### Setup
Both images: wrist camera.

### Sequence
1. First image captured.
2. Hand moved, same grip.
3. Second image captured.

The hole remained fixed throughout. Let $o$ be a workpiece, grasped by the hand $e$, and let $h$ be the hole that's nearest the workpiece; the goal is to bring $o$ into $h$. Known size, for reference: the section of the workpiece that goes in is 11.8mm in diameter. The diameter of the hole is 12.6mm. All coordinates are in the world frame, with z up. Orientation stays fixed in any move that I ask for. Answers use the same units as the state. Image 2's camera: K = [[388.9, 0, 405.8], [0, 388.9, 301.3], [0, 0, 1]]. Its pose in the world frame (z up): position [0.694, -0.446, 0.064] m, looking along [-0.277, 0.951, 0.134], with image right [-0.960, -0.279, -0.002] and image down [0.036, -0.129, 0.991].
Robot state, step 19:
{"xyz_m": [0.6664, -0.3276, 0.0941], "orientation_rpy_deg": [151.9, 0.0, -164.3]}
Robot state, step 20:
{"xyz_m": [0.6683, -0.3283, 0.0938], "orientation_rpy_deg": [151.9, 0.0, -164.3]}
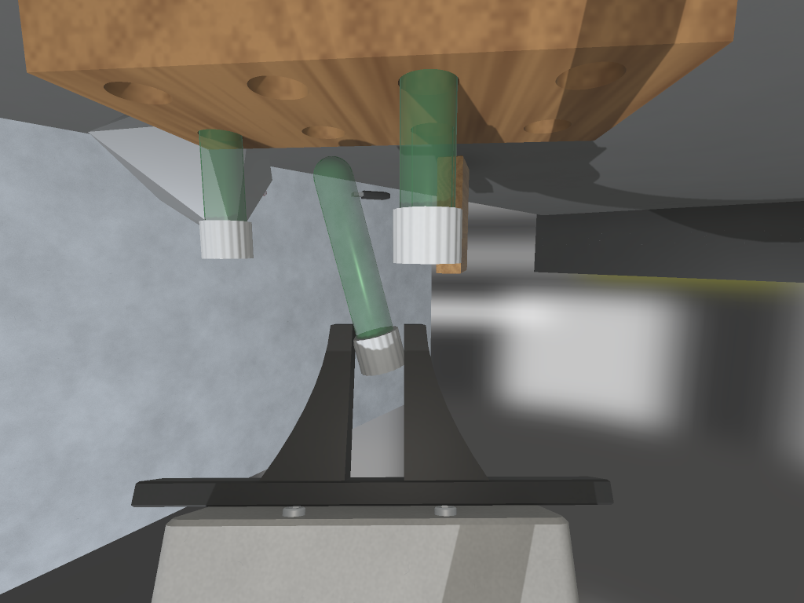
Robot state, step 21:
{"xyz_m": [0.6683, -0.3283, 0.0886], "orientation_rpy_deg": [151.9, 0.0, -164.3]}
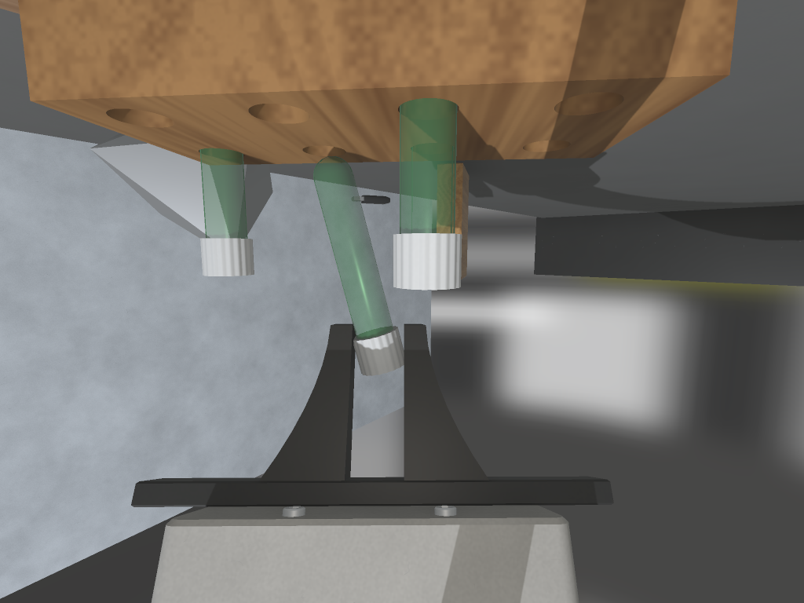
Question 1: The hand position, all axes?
[0.6683, -0.3283, 0.0886]
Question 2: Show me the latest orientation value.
[151.9, 0.0, -164.3]
